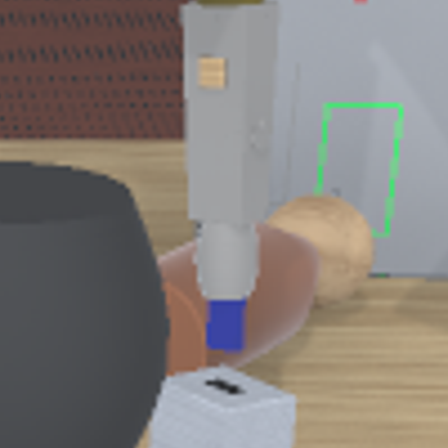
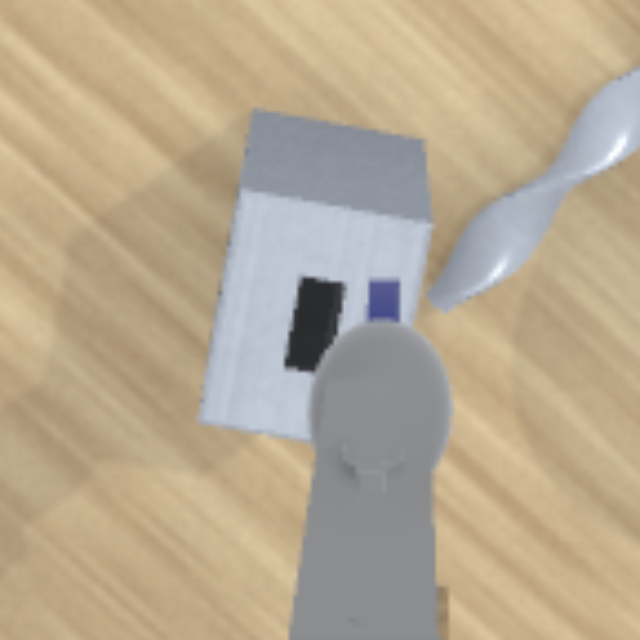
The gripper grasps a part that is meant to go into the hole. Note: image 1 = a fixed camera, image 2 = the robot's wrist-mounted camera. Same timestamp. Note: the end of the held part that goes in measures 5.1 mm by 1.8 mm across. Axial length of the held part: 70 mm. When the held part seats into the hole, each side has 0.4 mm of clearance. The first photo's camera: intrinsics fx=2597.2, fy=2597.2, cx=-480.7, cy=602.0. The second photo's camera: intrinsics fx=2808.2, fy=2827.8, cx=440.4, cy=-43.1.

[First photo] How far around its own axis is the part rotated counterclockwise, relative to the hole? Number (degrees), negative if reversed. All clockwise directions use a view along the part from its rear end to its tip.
11
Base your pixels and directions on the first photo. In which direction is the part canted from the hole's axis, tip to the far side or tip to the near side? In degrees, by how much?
6° to the near side
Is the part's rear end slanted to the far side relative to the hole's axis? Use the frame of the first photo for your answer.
Yes
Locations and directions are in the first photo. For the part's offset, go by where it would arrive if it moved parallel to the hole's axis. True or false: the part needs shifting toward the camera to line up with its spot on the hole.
False
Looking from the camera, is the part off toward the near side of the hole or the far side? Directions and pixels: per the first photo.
Near side
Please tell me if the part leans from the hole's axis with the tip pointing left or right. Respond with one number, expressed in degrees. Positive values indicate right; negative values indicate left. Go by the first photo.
4
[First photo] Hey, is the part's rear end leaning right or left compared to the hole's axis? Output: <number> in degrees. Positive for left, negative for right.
4
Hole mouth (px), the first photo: [225, 386]
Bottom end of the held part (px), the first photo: [225, 349]
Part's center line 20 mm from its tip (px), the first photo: [227, 206]
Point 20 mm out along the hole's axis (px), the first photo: [237, 251]
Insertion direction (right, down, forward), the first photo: [0.02, 0.91, 0.41]
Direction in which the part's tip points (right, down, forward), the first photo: [0.07, 0.95, 0.30]
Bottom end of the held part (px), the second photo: [384, 316]
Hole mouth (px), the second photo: [314, 326]
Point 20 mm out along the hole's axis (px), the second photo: [310, 431]
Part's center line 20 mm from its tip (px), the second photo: [377, 466]
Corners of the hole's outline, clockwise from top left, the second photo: [303, 279], [342, 286], [325, 371], [287, 365]
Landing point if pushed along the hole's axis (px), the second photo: [383, 282]
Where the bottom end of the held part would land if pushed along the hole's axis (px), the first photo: [221, 398]
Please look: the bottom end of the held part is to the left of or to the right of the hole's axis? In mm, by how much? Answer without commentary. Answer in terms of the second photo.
4 mm right
